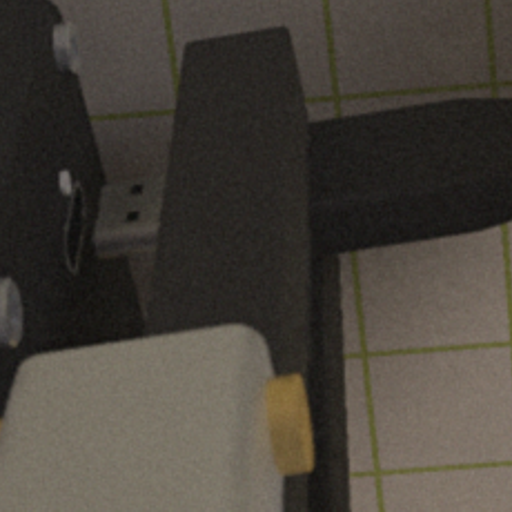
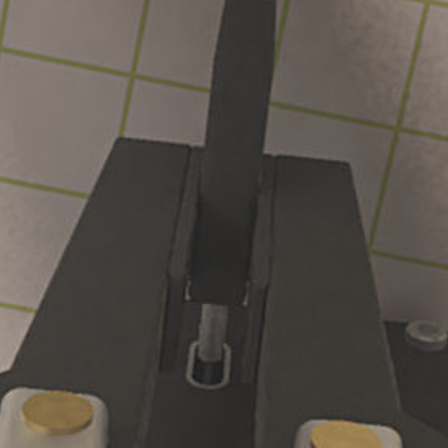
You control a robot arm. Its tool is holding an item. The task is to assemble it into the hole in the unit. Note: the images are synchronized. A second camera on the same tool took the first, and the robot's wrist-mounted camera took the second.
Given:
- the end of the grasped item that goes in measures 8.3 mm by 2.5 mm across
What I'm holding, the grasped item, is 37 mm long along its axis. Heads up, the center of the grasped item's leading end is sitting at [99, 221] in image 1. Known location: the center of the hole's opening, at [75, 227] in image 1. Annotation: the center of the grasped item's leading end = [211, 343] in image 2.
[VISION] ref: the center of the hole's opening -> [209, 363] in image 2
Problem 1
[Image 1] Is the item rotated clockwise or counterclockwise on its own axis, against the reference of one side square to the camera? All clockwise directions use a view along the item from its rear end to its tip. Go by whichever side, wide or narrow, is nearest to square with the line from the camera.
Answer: Counterclockwise
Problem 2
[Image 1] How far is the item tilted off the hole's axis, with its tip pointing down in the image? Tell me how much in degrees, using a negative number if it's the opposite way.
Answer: 0
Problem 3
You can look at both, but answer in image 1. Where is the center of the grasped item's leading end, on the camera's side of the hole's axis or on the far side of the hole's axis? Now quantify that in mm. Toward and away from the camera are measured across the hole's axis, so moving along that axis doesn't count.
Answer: Far side, 0.2 mm
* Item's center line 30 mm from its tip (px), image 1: [451, 165]
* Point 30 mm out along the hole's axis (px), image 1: [426, 170]
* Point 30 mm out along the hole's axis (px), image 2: [241, 80]
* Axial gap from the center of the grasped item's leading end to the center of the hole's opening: 2.1 mm
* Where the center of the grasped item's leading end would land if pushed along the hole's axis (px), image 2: [209, 362]
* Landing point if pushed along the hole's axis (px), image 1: [75, 225]
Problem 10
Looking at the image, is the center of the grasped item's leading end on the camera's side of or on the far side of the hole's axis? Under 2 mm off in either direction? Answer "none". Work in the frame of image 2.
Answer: none
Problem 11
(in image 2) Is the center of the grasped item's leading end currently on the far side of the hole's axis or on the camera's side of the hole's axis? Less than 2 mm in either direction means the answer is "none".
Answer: none
